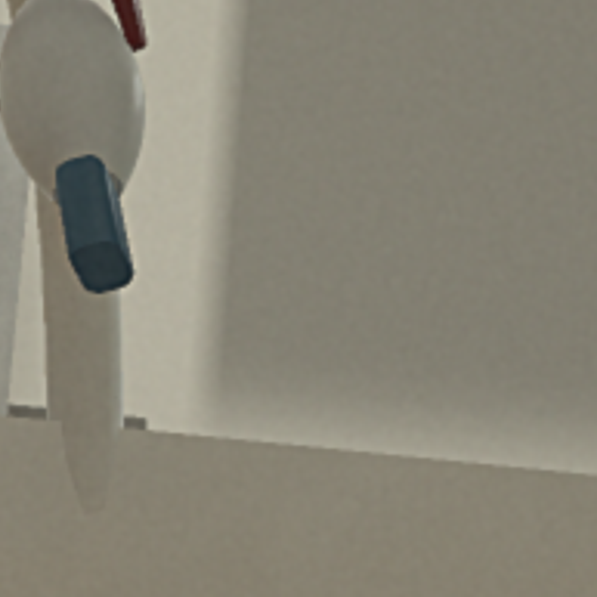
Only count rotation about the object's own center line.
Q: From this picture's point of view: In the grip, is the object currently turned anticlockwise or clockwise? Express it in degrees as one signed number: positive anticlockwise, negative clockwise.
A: -8
